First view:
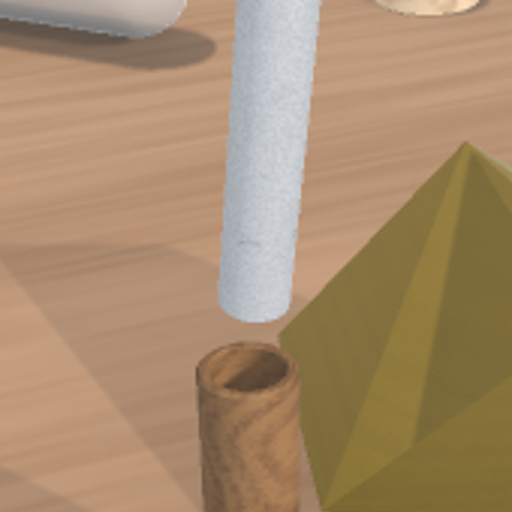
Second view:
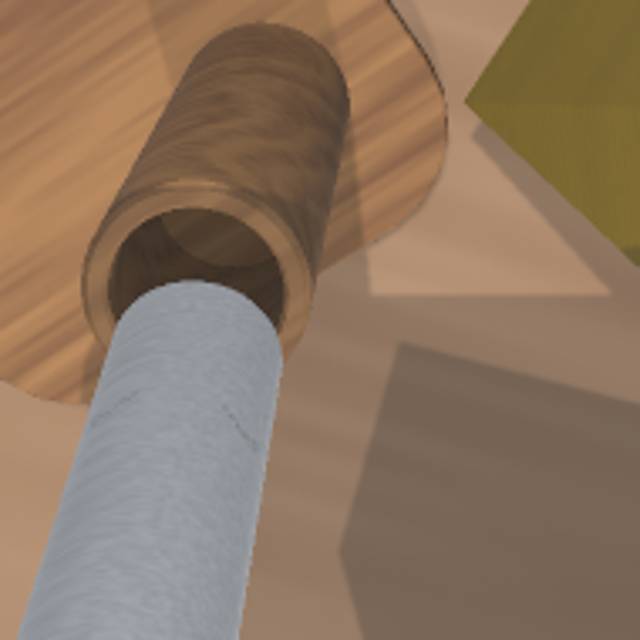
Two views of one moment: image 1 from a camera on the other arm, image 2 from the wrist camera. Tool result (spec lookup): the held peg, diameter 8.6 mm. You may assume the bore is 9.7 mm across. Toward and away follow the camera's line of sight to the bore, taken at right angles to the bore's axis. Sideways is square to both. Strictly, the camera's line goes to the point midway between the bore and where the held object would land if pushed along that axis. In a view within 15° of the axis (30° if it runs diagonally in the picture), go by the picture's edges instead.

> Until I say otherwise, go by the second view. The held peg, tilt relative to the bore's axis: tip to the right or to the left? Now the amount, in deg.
3° left

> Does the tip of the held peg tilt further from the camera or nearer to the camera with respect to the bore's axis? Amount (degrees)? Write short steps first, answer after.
If it were straight, the held peg would be seen about 22° from end-on
It's seen about 30° from end-on
Its rear end leans 30 - 22 = 8° further from the camera, so its tip points nearer to the camera
=> 8° nearer
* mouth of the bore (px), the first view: (247, 367)
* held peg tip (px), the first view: (253, 303)
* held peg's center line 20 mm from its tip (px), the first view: (265, 160)
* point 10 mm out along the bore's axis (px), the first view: (245, 297)
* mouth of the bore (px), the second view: (195, 293)
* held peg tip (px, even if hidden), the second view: (198, 352)
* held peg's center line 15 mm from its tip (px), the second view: (158, 519)
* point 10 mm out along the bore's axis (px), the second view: (170, 360)
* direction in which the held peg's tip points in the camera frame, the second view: [0.01, -0.42, 0.91]
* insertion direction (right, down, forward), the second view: [0.01, -0.29, 0.96]
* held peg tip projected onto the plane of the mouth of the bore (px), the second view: (217, 294)
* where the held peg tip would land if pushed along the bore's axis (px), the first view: (255, 364)

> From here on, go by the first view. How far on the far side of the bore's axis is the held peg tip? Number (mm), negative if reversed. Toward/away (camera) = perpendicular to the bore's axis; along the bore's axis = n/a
+0.7

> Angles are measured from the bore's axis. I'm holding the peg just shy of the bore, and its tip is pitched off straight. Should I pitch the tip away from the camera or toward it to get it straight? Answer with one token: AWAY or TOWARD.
TOWARD

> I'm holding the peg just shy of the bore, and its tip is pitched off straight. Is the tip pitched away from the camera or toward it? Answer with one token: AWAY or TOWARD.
AWAY

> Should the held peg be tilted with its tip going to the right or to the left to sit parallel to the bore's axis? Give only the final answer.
right

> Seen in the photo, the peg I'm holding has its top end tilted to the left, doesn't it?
No
